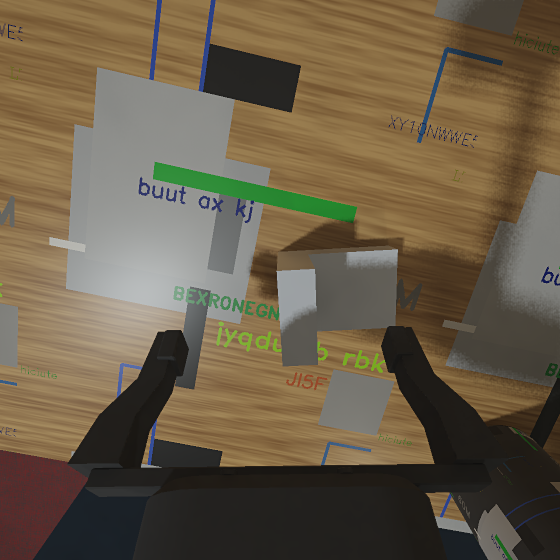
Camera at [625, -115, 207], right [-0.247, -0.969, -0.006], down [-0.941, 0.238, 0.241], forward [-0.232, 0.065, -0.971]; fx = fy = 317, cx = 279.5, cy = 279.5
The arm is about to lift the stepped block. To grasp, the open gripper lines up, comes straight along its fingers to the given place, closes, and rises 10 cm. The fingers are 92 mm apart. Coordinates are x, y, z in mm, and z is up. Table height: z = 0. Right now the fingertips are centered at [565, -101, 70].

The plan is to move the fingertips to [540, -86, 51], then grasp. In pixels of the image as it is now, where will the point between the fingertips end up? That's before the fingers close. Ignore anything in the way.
[269, 369]

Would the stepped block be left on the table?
Yes

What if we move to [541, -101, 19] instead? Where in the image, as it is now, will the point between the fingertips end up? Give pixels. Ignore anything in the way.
[292, 337]

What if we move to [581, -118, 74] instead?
[312, 299]
